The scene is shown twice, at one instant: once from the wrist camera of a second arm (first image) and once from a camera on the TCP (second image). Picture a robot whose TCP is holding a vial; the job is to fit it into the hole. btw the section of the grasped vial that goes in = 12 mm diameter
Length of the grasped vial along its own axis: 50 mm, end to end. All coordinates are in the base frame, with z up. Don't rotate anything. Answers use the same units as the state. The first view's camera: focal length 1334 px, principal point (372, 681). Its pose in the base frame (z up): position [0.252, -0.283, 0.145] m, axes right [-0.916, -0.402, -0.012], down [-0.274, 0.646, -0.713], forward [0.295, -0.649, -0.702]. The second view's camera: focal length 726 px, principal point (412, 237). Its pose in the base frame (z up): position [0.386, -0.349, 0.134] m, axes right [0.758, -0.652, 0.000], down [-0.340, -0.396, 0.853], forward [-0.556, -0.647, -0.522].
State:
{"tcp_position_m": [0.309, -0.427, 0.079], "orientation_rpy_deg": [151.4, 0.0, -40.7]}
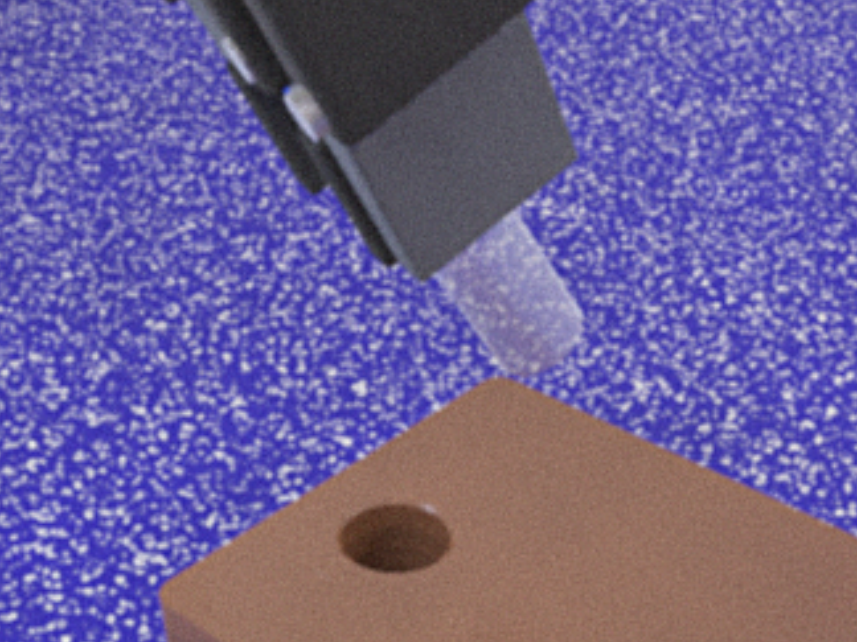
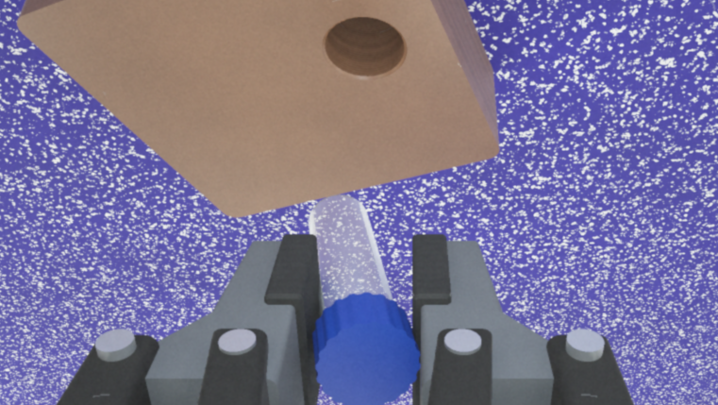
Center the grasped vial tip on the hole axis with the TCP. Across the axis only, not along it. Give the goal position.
[0.325, -0.416, 0.079]
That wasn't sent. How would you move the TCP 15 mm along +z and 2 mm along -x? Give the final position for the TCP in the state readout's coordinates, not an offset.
[0.307, -0.427, 0.094]
